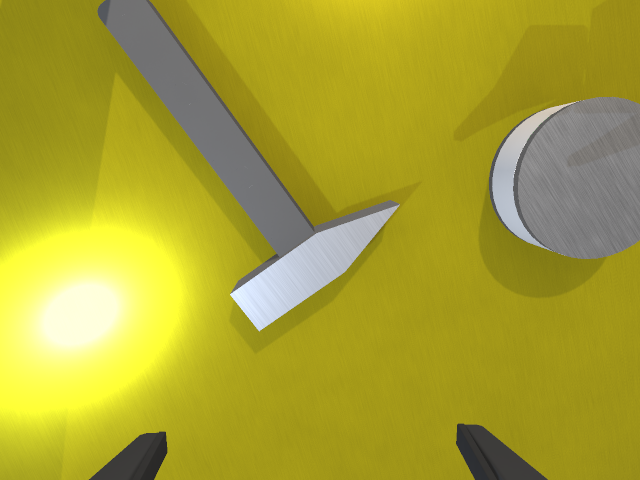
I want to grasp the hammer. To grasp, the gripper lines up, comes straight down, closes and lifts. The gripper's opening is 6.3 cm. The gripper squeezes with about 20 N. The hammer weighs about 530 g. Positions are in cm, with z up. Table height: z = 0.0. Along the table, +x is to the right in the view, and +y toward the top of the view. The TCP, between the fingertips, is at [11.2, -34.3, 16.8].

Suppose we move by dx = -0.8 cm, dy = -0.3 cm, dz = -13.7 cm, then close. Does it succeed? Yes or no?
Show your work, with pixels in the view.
Open fingertips: [238, 279] and [352, 277]
Their height above the table: 3.1 cm
Way in: clear.
Between the pads: nothing. They close 0.4 cm short of it.
Answer: No

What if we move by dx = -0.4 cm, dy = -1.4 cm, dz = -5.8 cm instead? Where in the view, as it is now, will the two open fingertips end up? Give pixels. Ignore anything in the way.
[212, 367] and [385, 363]

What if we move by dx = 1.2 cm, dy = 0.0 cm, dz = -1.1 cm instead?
[233, 408] and [488, 402]

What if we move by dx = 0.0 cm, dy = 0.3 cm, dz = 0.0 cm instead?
[166, 429] and [456, 422]

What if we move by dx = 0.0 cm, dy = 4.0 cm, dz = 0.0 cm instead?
[153, 260] and [468, 255]
